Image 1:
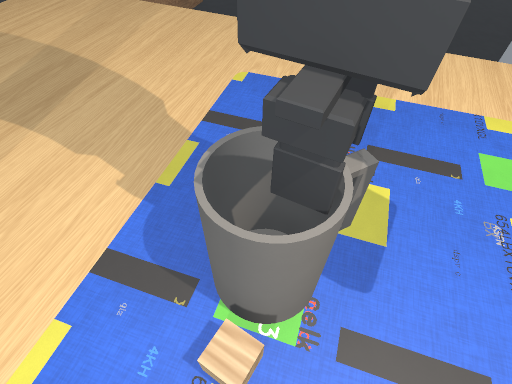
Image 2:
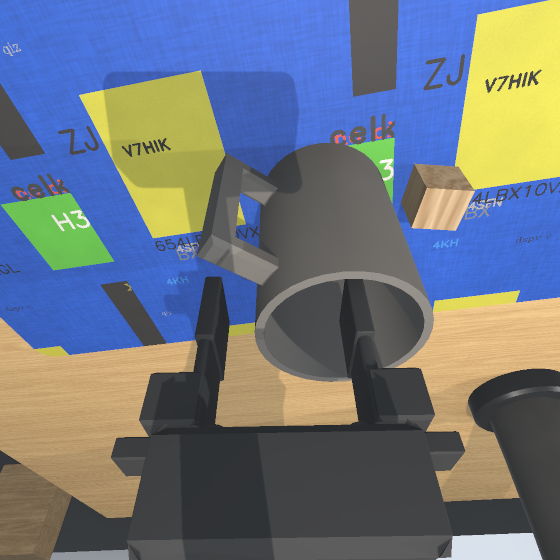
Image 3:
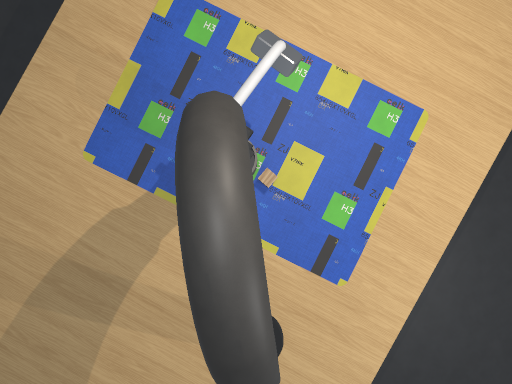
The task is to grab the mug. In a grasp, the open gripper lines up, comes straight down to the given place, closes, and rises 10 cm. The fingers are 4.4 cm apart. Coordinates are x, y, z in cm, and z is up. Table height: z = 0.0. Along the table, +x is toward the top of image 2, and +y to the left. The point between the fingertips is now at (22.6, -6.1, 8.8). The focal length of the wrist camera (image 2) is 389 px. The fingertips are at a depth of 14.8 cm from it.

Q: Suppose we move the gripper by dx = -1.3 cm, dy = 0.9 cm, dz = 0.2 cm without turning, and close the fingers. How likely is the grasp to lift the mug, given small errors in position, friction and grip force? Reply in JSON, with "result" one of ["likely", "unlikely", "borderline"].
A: {"result": "likely"}

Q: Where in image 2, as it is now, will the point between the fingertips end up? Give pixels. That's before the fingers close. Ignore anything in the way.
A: (261, 325)

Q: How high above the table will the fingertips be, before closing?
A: 9.0 cm
